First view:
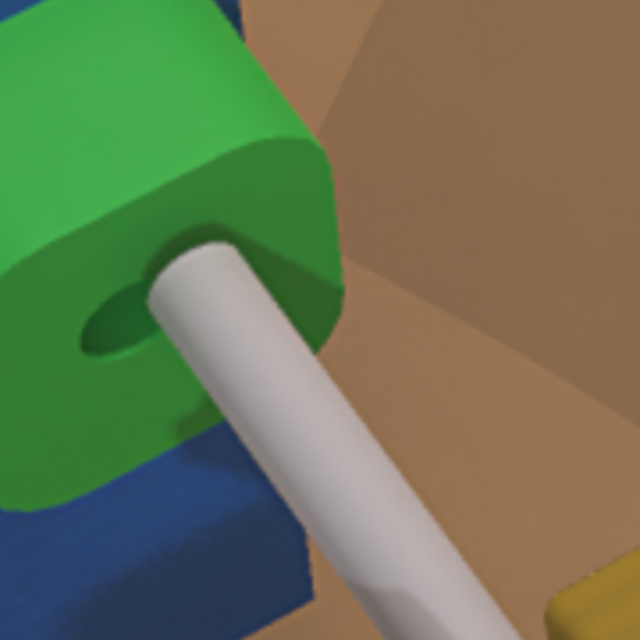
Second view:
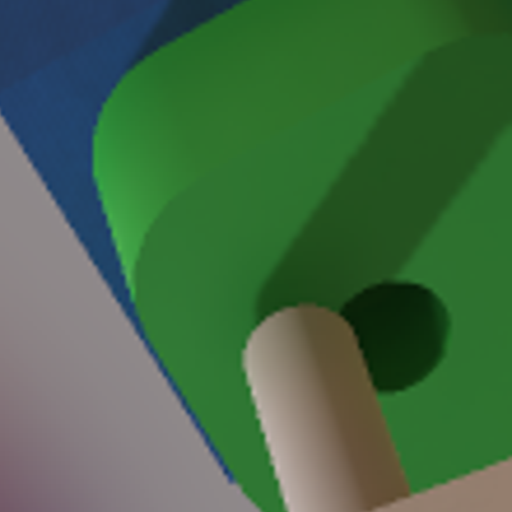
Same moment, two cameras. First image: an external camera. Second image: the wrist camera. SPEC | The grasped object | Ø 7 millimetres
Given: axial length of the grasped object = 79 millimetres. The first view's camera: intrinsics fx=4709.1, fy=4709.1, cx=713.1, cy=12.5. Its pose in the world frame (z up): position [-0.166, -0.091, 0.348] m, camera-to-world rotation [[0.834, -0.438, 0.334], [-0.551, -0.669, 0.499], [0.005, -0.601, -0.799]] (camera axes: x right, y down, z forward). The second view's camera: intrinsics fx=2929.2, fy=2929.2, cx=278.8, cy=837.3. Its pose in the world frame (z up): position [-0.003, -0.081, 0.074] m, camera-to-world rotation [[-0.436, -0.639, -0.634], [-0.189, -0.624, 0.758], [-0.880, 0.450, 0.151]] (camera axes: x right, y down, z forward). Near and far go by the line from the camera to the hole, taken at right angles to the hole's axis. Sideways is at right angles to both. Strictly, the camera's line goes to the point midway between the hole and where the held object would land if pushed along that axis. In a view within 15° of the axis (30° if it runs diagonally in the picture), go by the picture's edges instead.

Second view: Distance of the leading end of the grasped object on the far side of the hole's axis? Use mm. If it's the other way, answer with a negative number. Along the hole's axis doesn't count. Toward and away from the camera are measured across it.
-3
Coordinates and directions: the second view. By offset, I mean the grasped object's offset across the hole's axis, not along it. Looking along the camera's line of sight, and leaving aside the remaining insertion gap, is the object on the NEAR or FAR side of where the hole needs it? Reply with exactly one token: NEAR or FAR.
NEAR
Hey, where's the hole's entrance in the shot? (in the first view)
(131, 319)
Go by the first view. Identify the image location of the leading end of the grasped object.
(194, 282)
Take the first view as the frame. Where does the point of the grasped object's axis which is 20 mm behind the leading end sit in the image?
(347, 493)
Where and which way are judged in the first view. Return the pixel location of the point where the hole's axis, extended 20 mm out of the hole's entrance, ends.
(281, 533)
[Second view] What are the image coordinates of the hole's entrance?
(389, 338)
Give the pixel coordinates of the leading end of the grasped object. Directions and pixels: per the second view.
(300, 356)
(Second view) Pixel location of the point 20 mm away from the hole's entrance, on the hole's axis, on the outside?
(466, 511)
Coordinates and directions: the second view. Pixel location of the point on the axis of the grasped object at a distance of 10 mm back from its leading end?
(329, 443)
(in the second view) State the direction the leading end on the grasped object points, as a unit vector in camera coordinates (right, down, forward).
[-0.16, -0.64, 0.75]
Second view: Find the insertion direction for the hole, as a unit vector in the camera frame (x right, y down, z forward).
[-0.19, -0.62, 0.76]
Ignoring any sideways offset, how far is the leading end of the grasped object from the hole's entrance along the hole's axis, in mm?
3 mm
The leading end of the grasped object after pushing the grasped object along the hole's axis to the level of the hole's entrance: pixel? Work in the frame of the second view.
(291, 332)
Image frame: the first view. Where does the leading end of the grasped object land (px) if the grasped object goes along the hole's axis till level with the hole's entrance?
(172, 251)
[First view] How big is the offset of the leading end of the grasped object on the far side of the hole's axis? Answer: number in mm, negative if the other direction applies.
-4
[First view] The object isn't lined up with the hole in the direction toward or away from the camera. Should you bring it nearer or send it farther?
Farther
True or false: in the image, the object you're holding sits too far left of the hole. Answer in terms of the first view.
False
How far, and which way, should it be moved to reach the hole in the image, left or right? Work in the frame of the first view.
5 mm left
